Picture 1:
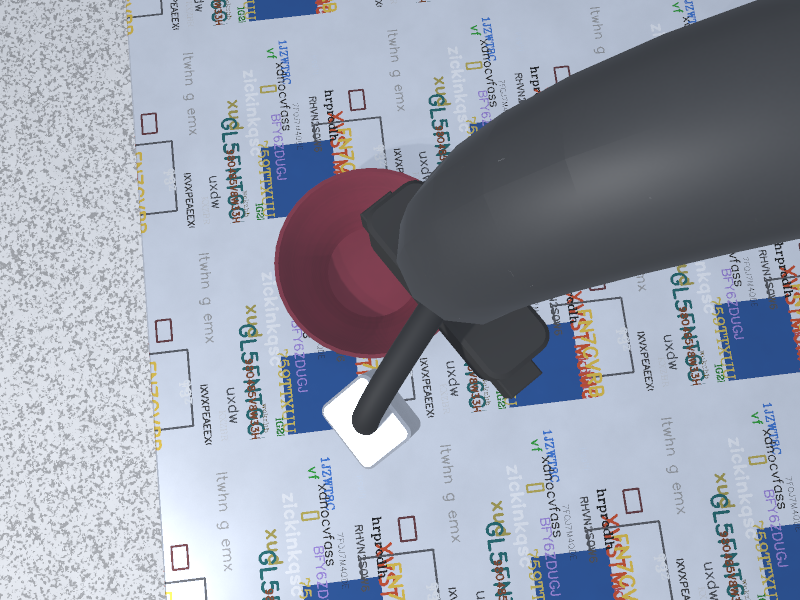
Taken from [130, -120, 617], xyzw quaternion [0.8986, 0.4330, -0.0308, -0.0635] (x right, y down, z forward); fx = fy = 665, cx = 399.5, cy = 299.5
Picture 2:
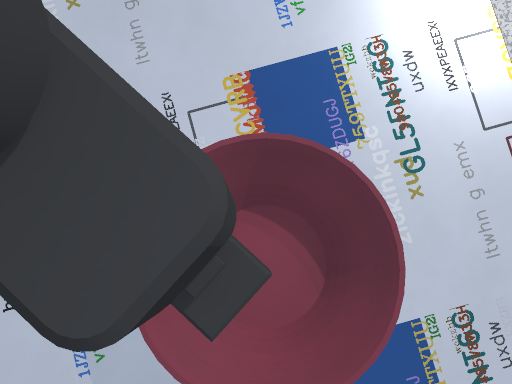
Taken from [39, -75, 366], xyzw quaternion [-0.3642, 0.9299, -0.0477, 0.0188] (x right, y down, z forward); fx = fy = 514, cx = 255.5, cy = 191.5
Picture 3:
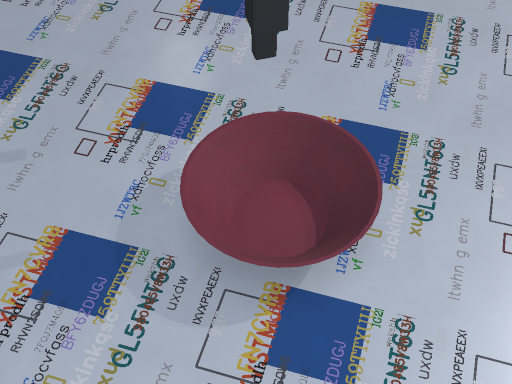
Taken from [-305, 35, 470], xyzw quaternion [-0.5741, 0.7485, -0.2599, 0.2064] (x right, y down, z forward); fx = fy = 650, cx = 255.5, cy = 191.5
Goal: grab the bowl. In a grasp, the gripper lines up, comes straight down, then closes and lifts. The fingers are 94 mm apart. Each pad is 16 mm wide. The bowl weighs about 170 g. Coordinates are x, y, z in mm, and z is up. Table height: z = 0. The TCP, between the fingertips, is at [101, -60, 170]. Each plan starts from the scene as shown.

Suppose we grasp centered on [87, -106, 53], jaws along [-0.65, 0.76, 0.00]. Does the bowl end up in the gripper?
No.

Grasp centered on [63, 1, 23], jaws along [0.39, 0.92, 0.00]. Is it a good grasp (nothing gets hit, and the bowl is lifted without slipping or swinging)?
No.
